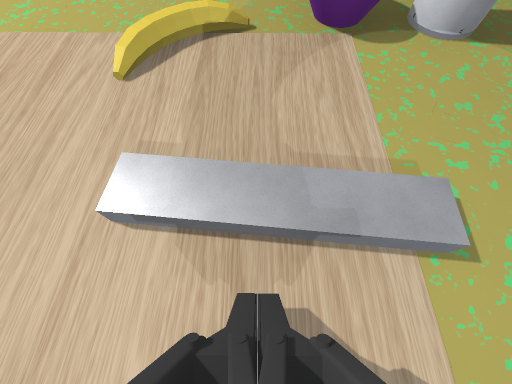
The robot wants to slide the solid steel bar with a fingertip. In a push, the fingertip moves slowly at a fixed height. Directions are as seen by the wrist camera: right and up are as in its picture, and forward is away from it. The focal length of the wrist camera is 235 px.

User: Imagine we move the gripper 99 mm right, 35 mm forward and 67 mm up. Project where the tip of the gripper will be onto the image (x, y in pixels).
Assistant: (417, 177)

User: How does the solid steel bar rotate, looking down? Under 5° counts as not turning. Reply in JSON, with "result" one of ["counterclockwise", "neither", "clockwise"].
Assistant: {"result": "counterclockwise"}
